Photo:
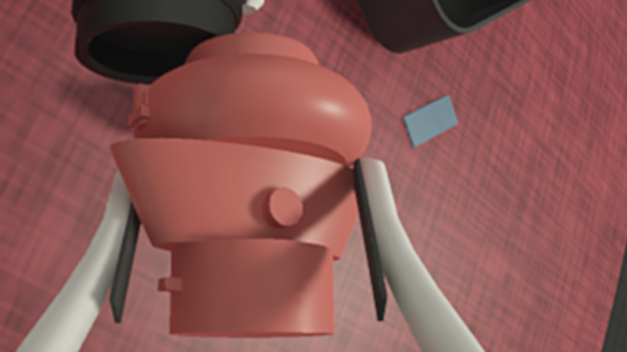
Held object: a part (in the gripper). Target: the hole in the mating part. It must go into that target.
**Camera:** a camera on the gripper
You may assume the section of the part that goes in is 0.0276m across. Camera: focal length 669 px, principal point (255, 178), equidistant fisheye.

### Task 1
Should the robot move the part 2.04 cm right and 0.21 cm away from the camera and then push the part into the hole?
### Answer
Not yet. That move goes the wrong way. Swing the part's rear end 2° away from the camera, pivoting on its tip. Move the part 2.04 cm left and 0.21 cm away from the camera. Then slide it straight in.
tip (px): (251, 62)
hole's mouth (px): (154, 56)
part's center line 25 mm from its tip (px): (251, 178)
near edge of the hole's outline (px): (150, 27)
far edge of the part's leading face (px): (247, 86)
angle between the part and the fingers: 38°
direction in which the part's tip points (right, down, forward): [0.00, -0.96, 0.27]
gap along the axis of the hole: 0.17 cm
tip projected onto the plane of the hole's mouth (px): (251, 54)
